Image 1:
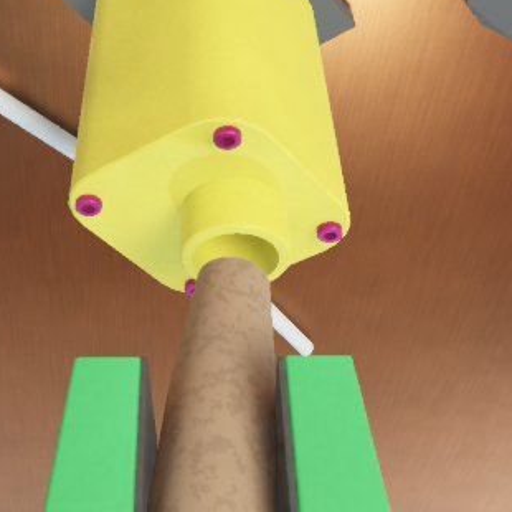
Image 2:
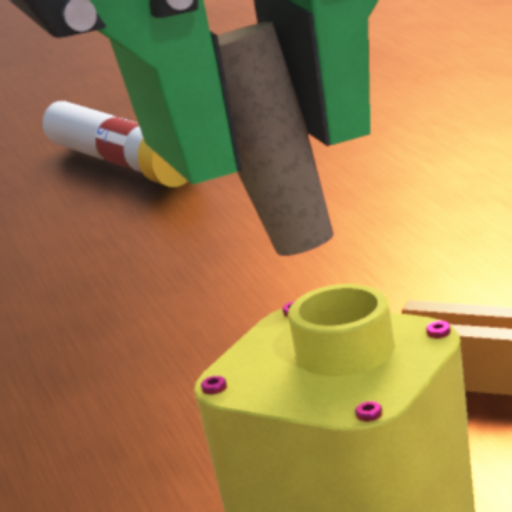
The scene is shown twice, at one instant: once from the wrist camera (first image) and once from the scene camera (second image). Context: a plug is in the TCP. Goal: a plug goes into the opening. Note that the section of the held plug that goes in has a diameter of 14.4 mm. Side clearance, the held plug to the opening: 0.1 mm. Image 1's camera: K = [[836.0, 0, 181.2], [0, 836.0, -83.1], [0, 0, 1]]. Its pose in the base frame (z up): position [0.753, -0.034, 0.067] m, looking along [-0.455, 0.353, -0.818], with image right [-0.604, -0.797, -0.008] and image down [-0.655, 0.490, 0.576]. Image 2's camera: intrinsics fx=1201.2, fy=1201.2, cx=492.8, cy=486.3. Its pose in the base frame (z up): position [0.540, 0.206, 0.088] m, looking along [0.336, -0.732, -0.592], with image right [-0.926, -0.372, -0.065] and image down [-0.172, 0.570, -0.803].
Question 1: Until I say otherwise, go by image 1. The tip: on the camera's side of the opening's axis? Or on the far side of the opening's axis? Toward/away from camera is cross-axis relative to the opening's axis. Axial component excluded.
camera's side
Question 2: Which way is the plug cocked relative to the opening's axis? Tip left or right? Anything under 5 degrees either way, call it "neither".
right
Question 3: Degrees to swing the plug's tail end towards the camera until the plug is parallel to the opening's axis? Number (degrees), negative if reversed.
-11.3
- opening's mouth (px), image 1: (235, 259)
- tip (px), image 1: (233, 284)
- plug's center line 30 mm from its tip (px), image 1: (214, 487)
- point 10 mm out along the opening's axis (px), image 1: (238, 317)
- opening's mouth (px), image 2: (338, 306)
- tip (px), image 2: (305, 243)
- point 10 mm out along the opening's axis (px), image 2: (330, 256)
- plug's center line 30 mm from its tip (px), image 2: (245, 80)
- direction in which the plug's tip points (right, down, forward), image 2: [0.26, 0.83, 0.49]
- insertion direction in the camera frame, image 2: [0.07, 0.80, 0.59]
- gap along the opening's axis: 10 mm
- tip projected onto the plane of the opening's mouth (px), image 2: (313, 290)
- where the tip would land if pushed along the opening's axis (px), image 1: (230, 227)
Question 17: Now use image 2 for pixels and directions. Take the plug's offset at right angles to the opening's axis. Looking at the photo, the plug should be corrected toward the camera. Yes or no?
Yes
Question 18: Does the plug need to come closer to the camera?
Yes.
